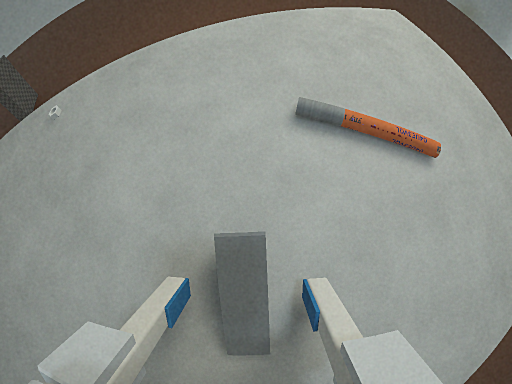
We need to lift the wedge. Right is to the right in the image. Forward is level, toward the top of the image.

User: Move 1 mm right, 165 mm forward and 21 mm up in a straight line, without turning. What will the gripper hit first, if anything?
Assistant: Nothing
